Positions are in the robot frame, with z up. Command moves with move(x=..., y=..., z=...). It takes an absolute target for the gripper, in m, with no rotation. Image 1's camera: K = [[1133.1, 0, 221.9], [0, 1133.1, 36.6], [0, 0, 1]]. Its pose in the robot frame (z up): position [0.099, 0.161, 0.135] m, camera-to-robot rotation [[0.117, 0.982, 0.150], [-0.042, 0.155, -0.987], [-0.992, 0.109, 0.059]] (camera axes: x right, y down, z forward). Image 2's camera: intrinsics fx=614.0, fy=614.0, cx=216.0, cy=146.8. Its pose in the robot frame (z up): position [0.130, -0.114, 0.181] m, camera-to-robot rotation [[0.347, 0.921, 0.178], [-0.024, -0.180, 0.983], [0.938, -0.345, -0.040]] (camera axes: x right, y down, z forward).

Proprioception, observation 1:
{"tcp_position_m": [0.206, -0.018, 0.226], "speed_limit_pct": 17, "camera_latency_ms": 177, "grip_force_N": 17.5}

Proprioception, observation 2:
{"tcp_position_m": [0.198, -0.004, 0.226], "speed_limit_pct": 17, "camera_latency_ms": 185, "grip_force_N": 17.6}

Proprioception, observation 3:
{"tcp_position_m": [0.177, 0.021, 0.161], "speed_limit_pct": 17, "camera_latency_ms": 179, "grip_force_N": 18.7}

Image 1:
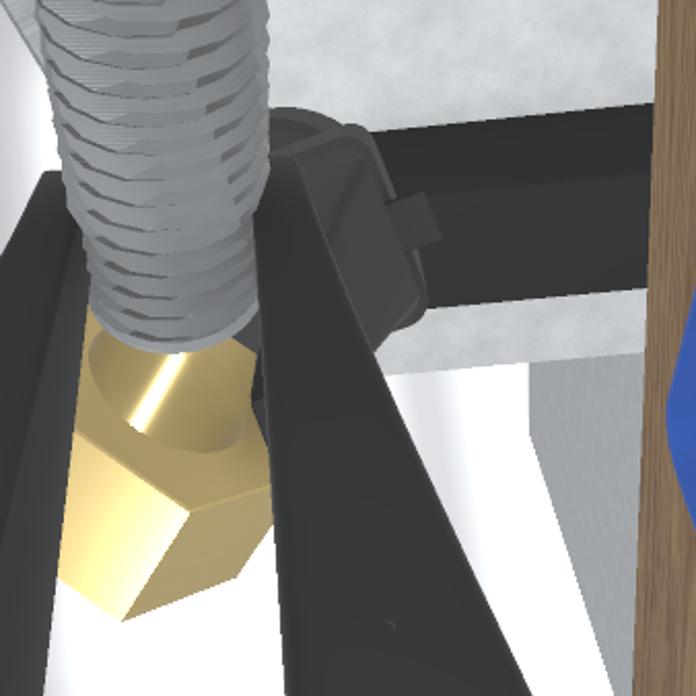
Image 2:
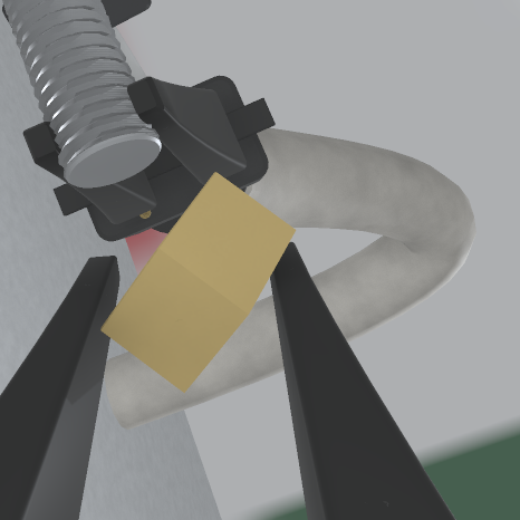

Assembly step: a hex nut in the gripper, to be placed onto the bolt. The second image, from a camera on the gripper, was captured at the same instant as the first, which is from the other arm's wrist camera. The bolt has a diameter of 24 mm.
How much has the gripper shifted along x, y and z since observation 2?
[-0.021, 0.025, -0.065]
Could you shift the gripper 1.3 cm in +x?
move(x=0.190, y=0.021, z=0.161)
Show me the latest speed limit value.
17%
